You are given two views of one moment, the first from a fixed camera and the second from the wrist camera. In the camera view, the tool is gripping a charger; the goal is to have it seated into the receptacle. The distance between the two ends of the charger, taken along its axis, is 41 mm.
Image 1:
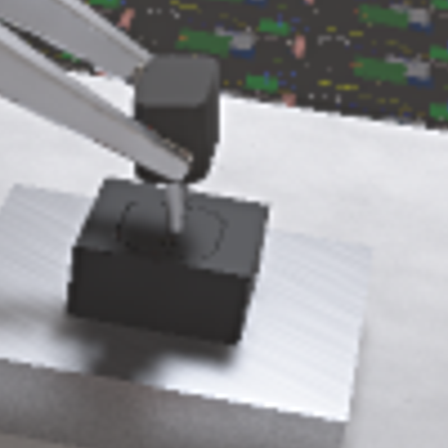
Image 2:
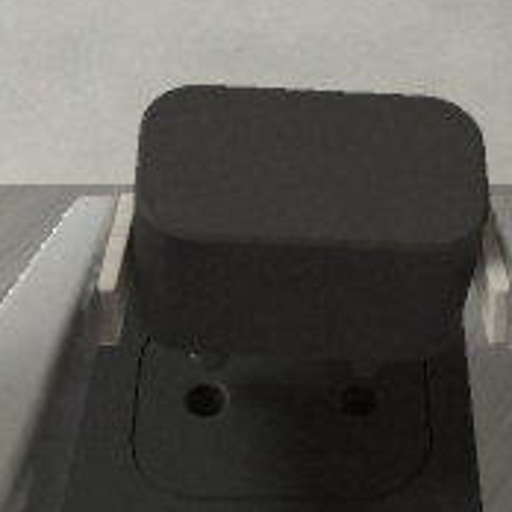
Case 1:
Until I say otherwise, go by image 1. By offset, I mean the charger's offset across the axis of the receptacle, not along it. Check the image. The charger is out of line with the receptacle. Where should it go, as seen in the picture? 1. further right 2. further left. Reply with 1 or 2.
2

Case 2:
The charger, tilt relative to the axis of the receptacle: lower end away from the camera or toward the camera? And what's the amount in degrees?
3° away

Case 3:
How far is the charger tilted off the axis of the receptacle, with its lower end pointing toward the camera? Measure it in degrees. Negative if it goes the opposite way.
-3

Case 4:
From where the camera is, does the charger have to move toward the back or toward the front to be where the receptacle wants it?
back

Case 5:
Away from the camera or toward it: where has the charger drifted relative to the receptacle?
Toward it

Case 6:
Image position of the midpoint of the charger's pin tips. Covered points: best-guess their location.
[179, 215]

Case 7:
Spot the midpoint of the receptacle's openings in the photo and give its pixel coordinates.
[171, 228]

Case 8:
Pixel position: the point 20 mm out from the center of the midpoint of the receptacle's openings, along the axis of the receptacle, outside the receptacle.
[180, 164]

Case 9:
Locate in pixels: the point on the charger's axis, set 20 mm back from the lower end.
[177, 150]

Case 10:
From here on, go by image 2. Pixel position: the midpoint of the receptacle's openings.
[281, 398]

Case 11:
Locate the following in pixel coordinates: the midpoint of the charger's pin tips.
[287, 361]

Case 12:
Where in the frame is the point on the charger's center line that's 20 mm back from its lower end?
[299, 272]

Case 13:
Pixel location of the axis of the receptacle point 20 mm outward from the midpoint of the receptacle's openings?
[280, 292]

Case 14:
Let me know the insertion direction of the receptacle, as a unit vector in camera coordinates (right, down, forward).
[0.00, 0.78, 0.62]

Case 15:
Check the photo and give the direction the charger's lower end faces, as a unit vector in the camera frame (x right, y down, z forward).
[-0.07, 0.68, 0.73]

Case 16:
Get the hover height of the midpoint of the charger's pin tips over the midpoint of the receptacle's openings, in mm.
4.9

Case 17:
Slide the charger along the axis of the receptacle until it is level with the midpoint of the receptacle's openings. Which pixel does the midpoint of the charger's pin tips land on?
[287, 386]

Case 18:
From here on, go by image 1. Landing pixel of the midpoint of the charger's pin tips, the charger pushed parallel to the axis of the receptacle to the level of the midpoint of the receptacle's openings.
[177, 230]

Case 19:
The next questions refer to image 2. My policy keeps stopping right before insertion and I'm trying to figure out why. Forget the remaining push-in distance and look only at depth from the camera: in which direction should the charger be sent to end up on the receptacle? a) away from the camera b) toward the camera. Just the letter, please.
b
